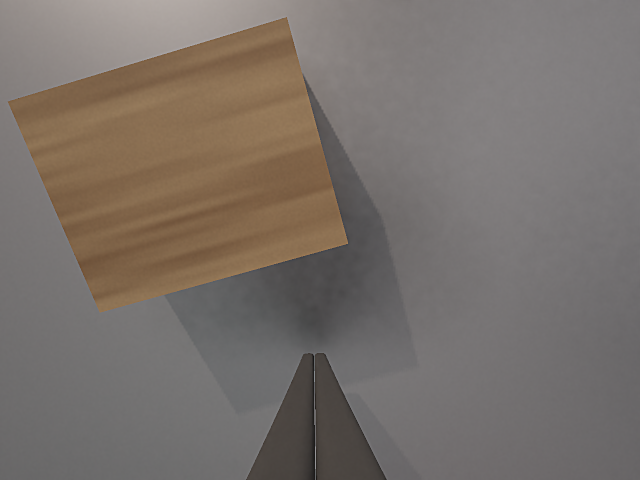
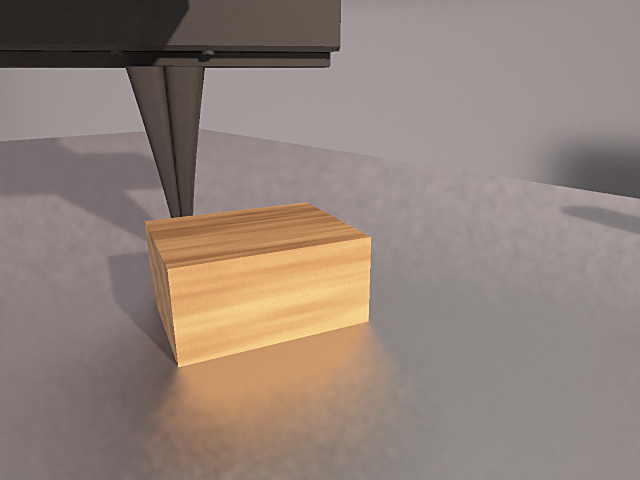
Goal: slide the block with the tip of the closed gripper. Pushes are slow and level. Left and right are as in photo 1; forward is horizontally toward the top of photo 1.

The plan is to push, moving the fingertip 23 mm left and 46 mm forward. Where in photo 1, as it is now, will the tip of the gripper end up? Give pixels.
(233, 228)

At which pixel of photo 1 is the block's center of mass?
(205, 173)

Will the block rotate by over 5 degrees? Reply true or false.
false

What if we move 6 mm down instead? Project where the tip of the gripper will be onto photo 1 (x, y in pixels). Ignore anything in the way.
(314, 360)

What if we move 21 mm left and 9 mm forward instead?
(244, 343)

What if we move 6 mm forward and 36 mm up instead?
(315, 438)
